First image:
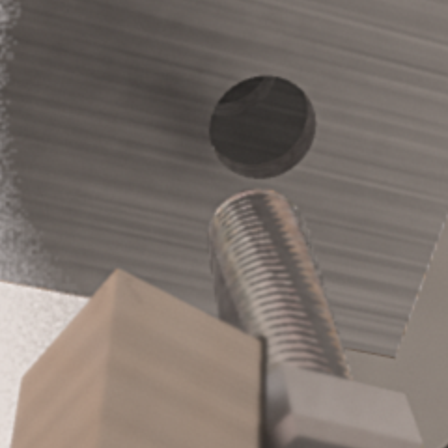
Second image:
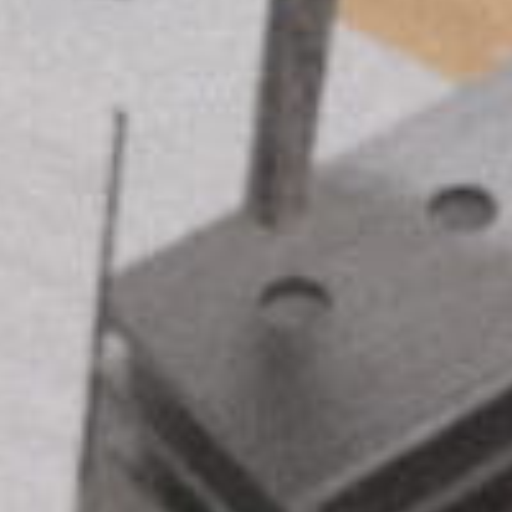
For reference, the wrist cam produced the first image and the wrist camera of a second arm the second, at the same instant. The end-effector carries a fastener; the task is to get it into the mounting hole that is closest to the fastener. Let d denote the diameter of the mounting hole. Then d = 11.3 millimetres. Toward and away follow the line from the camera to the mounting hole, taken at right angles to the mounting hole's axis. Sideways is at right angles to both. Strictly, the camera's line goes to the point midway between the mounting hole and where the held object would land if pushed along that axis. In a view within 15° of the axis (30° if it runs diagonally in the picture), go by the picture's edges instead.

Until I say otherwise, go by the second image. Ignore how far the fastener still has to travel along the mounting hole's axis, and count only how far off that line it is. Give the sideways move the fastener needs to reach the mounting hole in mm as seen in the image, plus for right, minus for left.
+2.8 mm
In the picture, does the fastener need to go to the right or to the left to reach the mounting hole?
It needs to go to the right.
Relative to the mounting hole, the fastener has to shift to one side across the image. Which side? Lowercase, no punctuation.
right
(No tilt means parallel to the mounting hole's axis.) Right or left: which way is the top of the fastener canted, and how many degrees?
Right, 8 degrees
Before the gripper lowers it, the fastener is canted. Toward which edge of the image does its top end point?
Right
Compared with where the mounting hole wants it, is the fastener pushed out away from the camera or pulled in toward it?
Pushed out
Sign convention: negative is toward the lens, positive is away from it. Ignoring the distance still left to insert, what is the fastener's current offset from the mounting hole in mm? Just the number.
6.2
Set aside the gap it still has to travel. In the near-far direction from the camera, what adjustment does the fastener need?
Move it nearer the camera.
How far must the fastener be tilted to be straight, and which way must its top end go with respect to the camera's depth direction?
3 degrees, top end toward the camera
